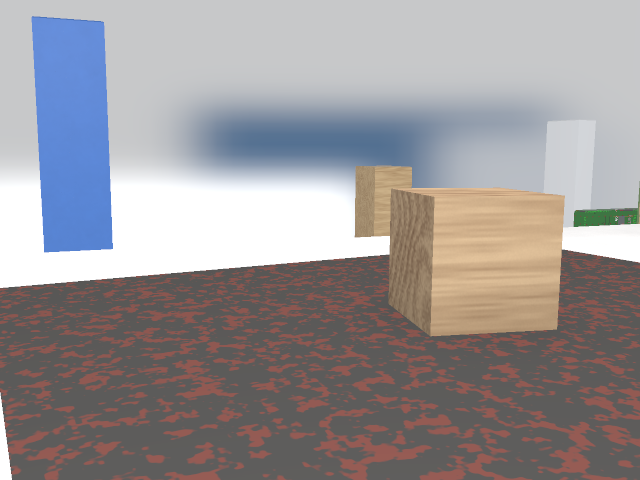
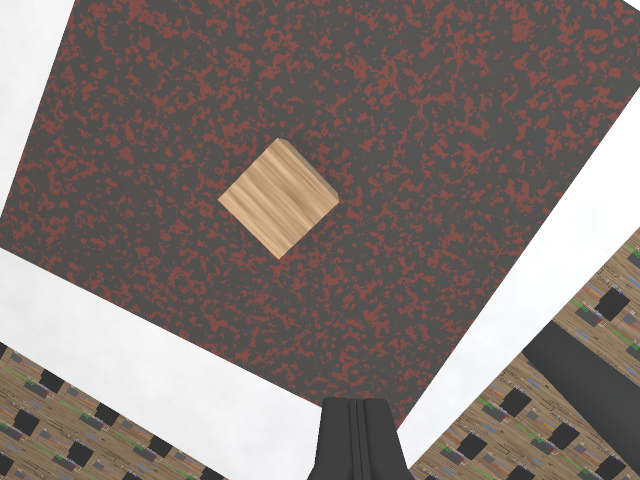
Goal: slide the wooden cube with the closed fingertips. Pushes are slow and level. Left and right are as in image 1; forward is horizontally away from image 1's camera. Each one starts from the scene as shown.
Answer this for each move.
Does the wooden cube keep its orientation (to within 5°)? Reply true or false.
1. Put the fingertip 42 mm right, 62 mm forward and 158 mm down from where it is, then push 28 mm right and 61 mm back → false
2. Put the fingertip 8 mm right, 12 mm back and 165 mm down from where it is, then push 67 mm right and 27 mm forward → false
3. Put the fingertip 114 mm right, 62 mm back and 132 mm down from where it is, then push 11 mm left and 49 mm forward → false
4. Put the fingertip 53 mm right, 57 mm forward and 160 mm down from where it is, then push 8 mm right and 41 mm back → false
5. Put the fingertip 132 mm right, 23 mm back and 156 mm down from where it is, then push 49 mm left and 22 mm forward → false
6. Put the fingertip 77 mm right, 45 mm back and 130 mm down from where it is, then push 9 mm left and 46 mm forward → false
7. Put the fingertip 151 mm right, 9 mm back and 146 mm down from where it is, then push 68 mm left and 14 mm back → false
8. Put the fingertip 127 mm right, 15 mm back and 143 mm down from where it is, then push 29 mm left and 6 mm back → false
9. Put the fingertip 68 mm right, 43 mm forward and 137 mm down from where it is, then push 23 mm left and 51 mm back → false
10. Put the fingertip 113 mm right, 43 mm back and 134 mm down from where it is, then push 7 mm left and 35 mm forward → false
